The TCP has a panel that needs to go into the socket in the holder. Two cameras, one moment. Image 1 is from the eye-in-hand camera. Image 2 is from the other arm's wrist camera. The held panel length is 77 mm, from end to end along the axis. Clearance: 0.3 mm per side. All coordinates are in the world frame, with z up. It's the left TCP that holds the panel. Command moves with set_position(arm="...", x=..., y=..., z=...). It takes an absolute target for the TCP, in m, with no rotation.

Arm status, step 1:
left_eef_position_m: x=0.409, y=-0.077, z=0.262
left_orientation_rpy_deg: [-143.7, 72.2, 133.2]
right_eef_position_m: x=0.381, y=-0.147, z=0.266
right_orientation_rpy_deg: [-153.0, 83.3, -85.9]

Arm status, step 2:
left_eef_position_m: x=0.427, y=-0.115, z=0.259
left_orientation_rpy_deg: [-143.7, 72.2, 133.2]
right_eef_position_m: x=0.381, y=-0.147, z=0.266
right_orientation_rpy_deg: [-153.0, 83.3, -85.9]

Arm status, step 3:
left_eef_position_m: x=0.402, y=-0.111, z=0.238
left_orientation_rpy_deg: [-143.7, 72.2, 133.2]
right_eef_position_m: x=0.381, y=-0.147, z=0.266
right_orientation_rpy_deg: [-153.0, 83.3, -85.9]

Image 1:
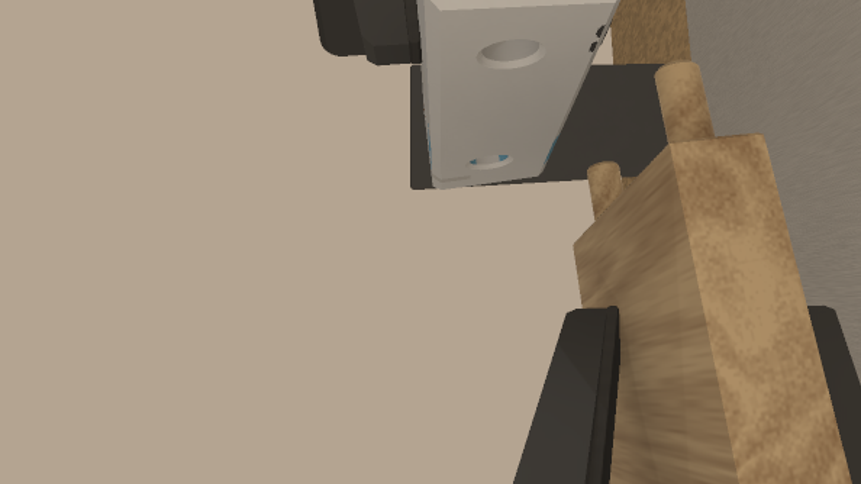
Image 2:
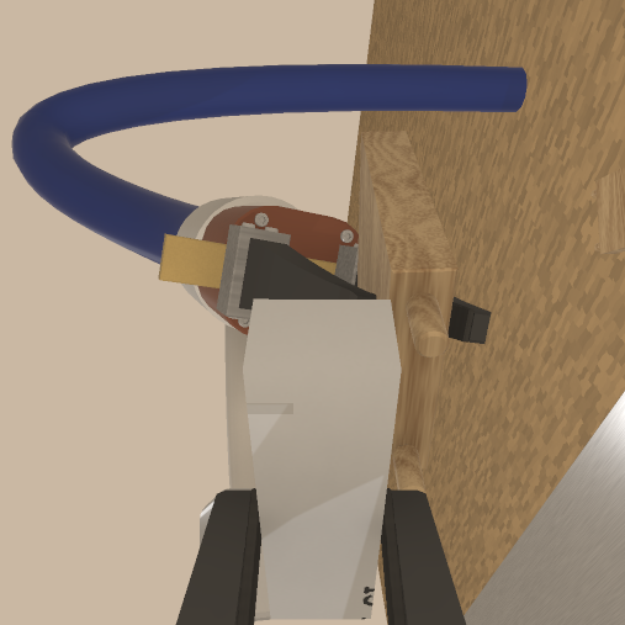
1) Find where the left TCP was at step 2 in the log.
x=0.427, y=-0.115, z=0.259

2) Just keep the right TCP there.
set_position(arm="right", x=0.381, y=-0.147, z=0.266)
